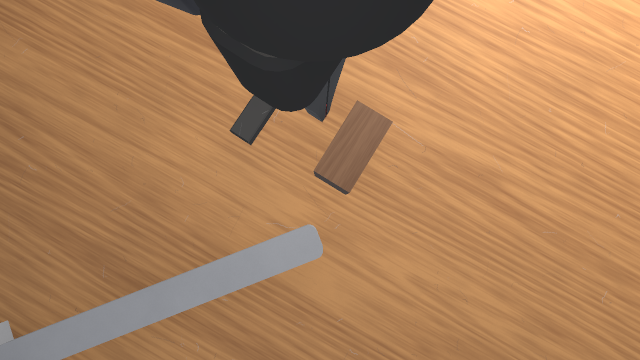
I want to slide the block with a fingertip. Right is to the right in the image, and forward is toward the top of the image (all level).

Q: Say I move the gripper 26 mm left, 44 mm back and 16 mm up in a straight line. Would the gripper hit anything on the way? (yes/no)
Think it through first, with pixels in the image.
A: Path of the gripper's tip: (318, 112) to (280, 170)
Height above the table: 12 mm to 28 mm
Nothing is in the way.
Answer: no
